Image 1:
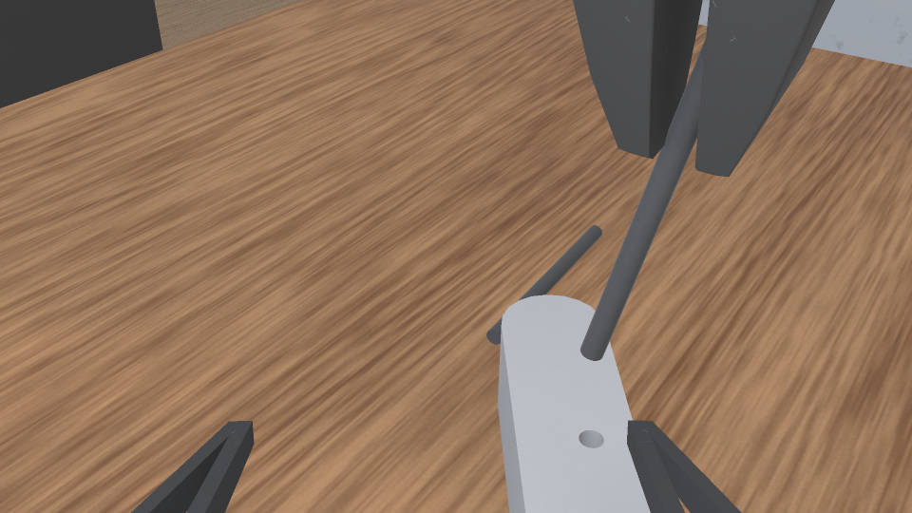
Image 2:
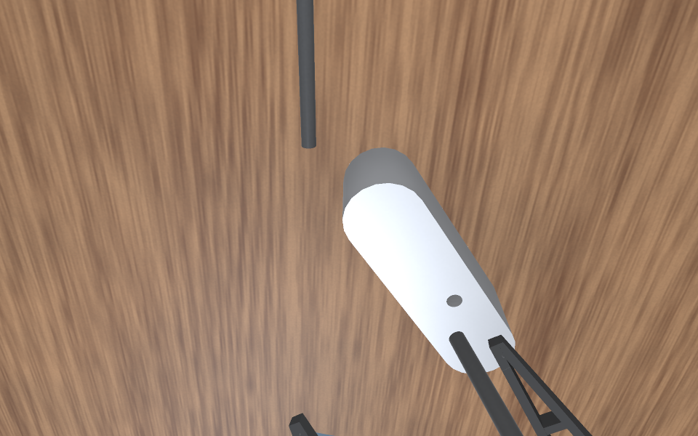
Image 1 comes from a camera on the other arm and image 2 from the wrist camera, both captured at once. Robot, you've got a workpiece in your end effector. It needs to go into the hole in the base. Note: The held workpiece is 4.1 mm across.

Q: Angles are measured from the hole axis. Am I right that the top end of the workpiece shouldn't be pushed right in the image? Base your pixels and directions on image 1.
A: Yes
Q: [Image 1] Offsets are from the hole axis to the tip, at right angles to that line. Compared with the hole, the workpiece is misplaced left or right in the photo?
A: Left
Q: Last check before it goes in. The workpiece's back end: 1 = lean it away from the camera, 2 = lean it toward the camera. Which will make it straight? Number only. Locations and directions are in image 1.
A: 1
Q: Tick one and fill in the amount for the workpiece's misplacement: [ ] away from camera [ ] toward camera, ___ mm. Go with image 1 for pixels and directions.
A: Away from camera, 3 mm
